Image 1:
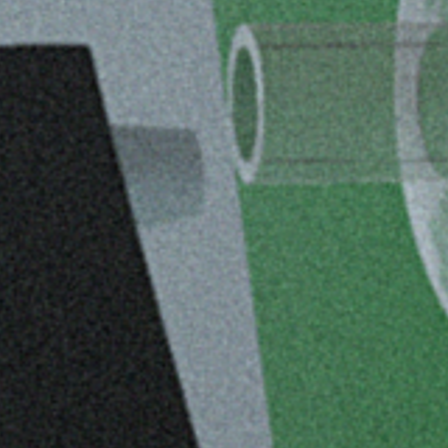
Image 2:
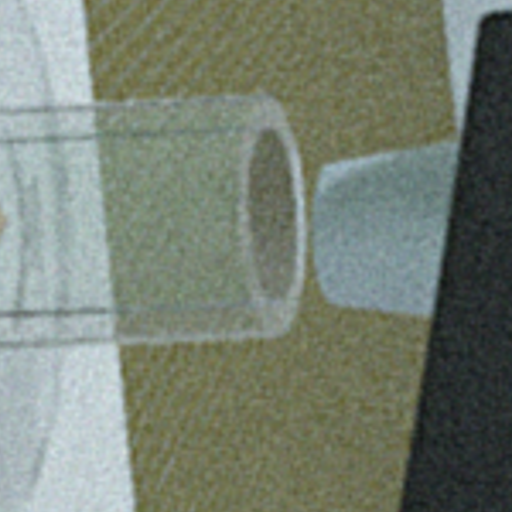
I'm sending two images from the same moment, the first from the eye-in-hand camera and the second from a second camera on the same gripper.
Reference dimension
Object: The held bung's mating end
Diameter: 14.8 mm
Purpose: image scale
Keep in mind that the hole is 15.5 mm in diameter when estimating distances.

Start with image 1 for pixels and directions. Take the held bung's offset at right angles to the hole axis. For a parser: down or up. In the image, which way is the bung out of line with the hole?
down
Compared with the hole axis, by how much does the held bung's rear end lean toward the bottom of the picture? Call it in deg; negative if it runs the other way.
3
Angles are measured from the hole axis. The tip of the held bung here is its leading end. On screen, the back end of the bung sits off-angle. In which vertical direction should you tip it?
Up
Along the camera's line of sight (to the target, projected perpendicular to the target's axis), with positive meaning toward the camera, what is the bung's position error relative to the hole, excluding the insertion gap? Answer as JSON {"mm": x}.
{"mm": 1.9}
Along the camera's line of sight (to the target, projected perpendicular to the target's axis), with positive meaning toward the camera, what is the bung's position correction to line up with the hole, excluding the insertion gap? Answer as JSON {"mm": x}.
{"mm": -1.9}
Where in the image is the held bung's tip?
(194, 172)
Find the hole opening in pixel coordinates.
(244, 103)
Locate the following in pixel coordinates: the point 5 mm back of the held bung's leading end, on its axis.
(156, 174)
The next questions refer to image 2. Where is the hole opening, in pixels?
(274, 215)
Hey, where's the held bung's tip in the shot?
(333, 234)
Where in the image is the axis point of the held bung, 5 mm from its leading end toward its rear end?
(394, 232)
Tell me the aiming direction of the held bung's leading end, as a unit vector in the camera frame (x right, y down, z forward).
[-0.99, 0.03, 0.10]
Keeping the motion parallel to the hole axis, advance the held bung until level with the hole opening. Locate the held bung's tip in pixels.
(245, 238)
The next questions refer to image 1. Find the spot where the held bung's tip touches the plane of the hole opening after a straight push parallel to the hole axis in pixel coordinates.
(250, 172)
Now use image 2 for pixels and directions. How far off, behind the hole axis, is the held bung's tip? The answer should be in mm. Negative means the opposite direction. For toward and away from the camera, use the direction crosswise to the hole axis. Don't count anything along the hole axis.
-8.9
